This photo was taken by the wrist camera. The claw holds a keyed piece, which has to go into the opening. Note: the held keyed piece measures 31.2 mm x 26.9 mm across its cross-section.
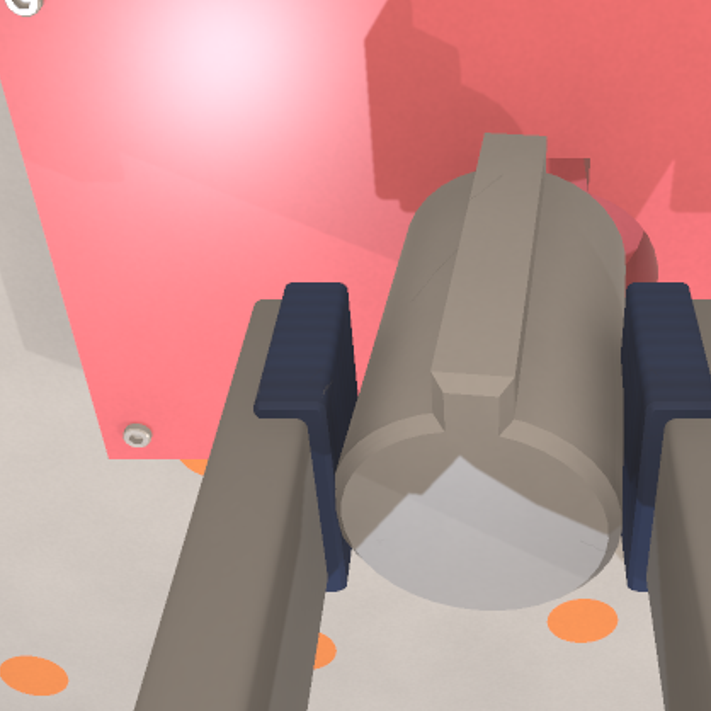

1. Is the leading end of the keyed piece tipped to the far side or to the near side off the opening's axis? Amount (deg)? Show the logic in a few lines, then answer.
Leading end at (515, 255)
30 mm back along its center line: (487, 433)
If it were straight, that would be at (519, 430)
The difference has a component of 2.9 px to the far side
At about 7.26 px/mm, that's 2.9 / 7.26 = 0.4 mm
Its tail end leans asin(0.4 / 30) = 1° that way, so its leading end points to the near side
Answer: Near side, 1°

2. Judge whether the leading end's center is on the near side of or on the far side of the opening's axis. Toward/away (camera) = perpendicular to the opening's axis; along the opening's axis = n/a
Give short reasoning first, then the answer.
Leading end at (515, 255), opening at (550, 279)
Gap along the axis ≈ 8.2 mm
Pushed straight in, it lands at (514, 219)
Its miss has a component of 62.5 px to the near side
Scale that way ≈ 6.24 px/mm
Offset = 62.5 / 6.24 = 10.0 mm
Answer: Near side

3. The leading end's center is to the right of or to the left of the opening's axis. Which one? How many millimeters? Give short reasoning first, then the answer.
Leading end at (515, 255), opening at (550, 279)
Gap along the axis ≈ 8.2 mm
Pushed straight in, it lands at (514, 219)
Its miss has a component of 33.0 px left
Scale that way ≈ 7.63 px/mm
Offset = 33.0 / 7.63 = 4.3 mm
Answer: Left, 4.3 mm

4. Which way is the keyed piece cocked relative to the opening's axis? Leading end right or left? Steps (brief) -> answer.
Leading end at (515, 255)
30 mm back along its center line: (487, 433)
If it were straight, that would be at (519, 430)
The difference has a component of 32.0 px left
At about 10.02 px/mm, that's 32.0 / 10.02 = 3.2 mm
Its tail end leans asin(3.2 / 30) = 6° that way, so its leading end points right
Answer: Right

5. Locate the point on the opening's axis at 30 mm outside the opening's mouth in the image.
(561, 441)

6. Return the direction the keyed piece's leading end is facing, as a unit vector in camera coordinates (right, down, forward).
[0.11, -0.58, 0.81]

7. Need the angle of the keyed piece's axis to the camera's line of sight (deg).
37°
